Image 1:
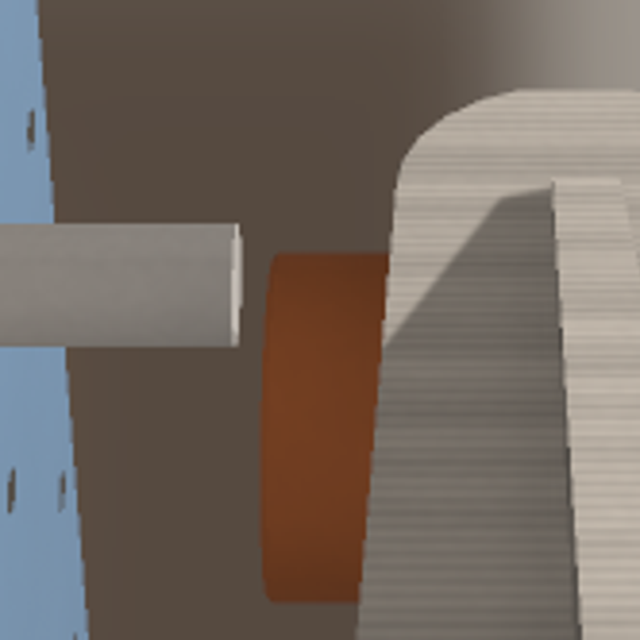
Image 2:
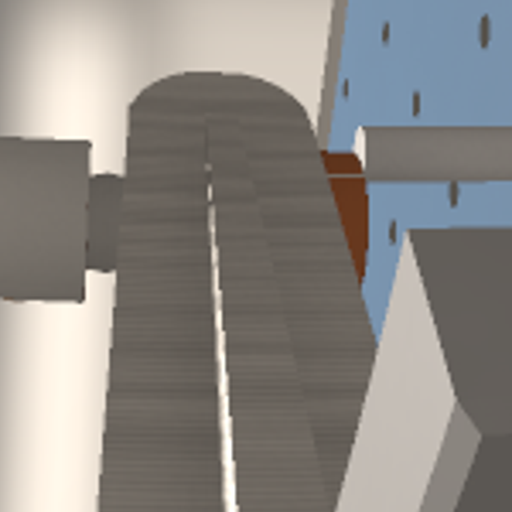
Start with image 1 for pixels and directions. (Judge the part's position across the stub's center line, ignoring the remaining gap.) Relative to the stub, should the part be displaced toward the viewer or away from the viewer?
Away from the viewer
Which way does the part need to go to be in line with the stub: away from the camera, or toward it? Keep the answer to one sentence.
It needs to go away from the camera.
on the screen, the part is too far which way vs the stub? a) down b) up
a
